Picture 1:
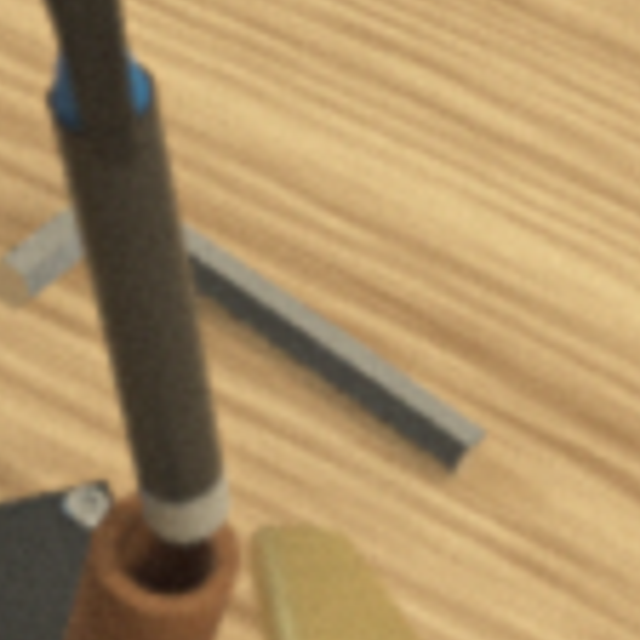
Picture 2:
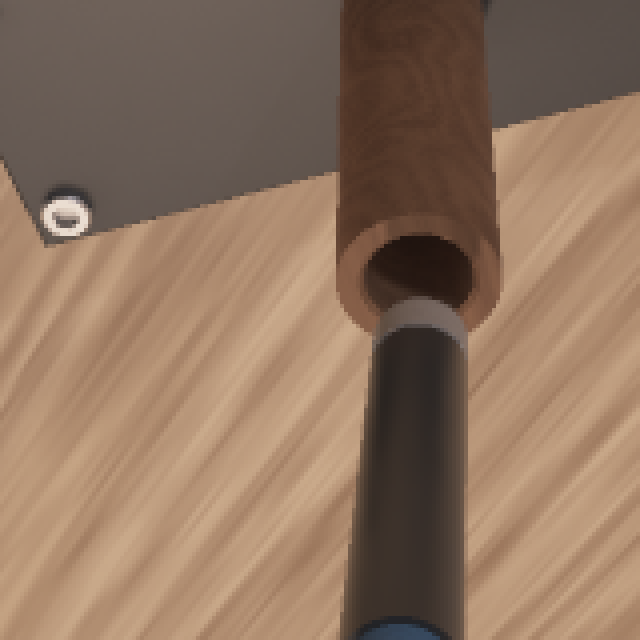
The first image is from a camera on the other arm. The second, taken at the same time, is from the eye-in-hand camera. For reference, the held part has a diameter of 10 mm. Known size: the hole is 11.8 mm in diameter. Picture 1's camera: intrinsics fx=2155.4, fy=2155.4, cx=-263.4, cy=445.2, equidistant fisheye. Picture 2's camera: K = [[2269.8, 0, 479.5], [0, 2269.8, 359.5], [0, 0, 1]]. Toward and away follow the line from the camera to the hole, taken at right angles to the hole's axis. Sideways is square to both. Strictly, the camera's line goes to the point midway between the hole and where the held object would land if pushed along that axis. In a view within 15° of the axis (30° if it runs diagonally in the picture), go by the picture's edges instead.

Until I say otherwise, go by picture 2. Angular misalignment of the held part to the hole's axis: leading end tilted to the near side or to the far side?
Far side

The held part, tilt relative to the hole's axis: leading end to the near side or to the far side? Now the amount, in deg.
Far side, 17.0°

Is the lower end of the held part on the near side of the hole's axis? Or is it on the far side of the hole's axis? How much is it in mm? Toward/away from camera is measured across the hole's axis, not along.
Far side, 0.9 mm

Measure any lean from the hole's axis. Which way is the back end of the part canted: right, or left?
It's canted left.

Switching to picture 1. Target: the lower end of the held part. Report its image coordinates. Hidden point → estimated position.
[187, 508]

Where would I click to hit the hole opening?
[166, 551]

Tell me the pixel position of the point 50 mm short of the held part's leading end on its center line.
[129, 223]

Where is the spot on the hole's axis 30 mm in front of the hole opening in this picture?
[216, 388]

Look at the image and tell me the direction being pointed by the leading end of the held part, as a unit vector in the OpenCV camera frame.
[0.28, 0.56, 0.78]

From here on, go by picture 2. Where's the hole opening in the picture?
[419, 282]

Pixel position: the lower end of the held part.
[420, 339]

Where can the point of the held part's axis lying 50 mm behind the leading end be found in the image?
[406, 564]

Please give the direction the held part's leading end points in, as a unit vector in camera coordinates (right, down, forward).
[0.00, -0.38, 0.92]

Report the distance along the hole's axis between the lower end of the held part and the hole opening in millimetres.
8.5 mm

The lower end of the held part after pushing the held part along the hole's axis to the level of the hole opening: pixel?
[419, 289]

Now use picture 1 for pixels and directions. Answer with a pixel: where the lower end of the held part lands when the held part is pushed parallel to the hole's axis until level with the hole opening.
[174, 551]

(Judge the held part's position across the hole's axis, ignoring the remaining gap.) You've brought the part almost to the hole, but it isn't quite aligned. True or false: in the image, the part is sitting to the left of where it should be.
False
